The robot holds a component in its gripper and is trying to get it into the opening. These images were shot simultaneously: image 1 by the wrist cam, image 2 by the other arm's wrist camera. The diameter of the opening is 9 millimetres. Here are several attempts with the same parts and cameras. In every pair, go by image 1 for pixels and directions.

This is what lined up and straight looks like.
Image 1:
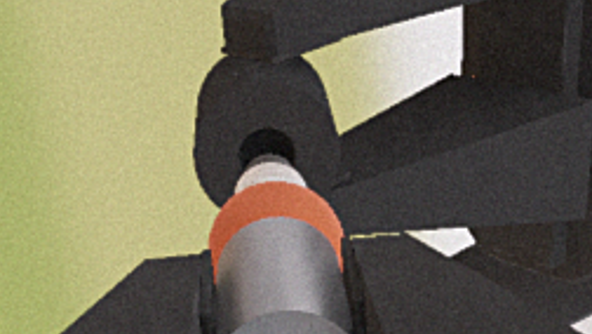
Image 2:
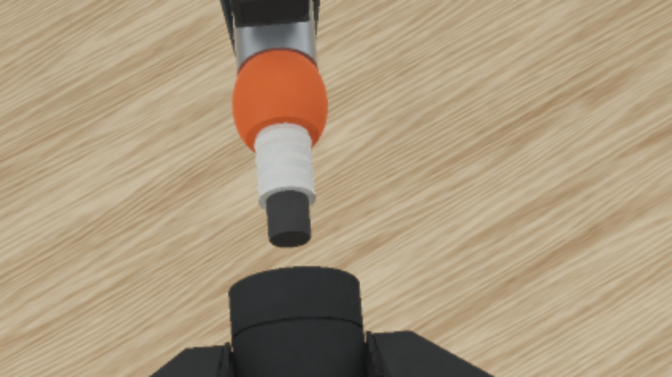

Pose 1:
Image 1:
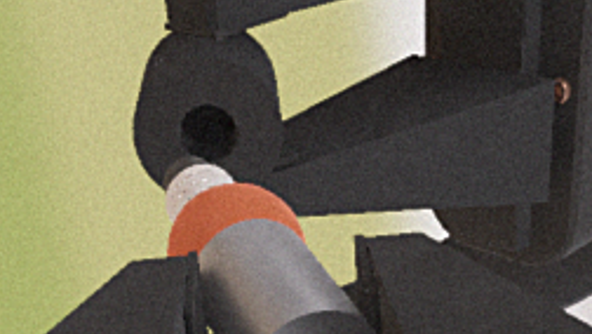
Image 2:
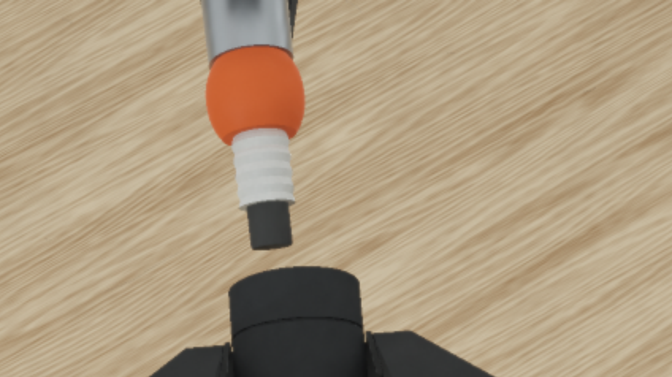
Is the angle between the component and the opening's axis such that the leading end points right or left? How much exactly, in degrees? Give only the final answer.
16 degrees left
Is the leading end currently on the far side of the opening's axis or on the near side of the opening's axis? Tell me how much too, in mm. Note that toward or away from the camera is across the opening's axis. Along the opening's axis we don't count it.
4.0 mm to the far side
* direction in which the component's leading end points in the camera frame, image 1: [-0.30, -0.52, 0.80]

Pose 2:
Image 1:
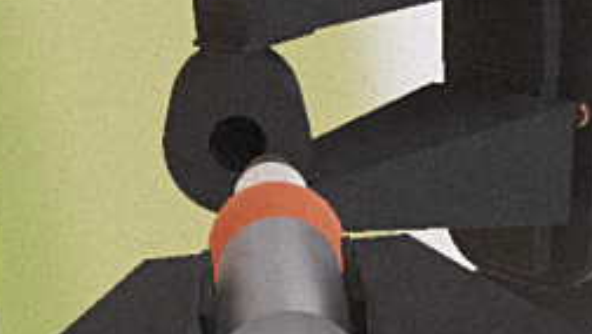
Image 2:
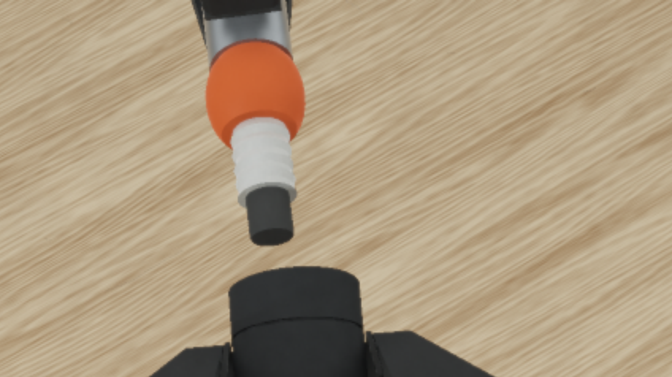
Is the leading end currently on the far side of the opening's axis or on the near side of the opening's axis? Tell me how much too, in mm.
2.9 mm to the far side
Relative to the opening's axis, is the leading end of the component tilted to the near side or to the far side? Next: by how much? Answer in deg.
3 degrees to the near side
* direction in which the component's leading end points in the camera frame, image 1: [-0.03, -0.53, 0.85]
